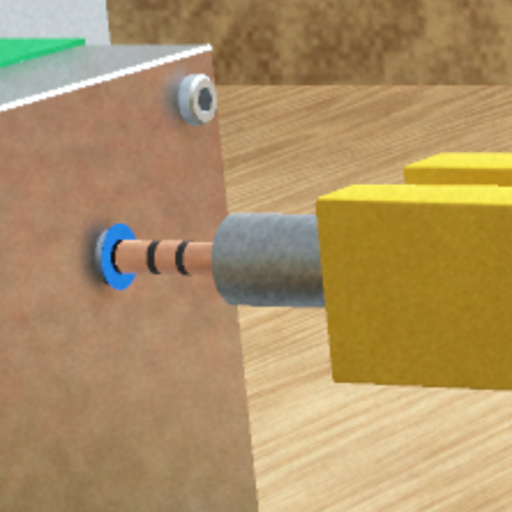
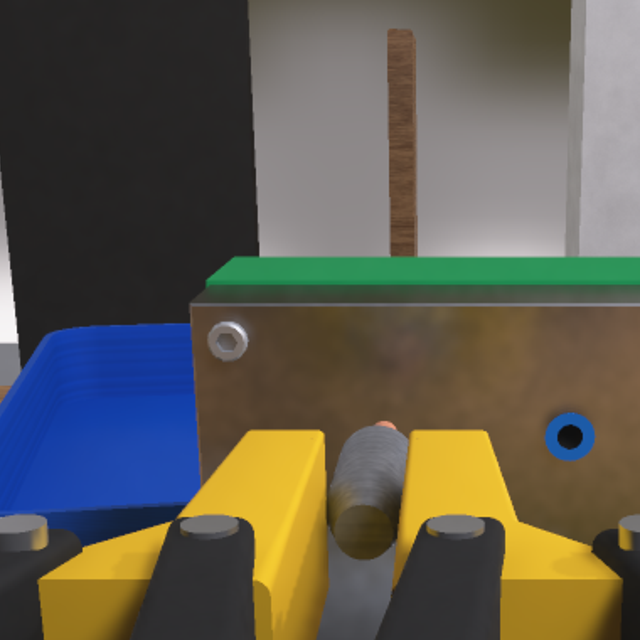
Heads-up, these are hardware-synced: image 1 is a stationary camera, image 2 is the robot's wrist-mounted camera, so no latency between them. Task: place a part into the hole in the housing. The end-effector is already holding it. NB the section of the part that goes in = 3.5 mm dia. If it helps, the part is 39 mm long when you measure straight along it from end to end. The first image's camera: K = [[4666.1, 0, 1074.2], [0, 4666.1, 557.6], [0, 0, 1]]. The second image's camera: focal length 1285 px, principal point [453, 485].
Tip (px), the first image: [121, 256]
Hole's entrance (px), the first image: [119, 256]
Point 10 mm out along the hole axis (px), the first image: [197, 258]
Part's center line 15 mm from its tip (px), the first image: [244, 259]
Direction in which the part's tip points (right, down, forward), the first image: [-0.93, -0.04, 0.37]
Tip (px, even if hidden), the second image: [384, 432]
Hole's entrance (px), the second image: [570, 437]
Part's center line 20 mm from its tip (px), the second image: [375, 477]
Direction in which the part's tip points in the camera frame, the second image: [0.00, -0.31, 0.95]
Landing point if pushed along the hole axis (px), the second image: [390, 400]

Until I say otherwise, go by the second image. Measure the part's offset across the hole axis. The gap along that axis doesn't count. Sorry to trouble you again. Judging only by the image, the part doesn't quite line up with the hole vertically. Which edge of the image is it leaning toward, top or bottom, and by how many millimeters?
Top, 5.6 mm

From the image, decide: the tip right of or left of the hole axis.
Left

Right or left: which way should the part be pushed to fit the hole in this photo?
It should be pushed to the right.
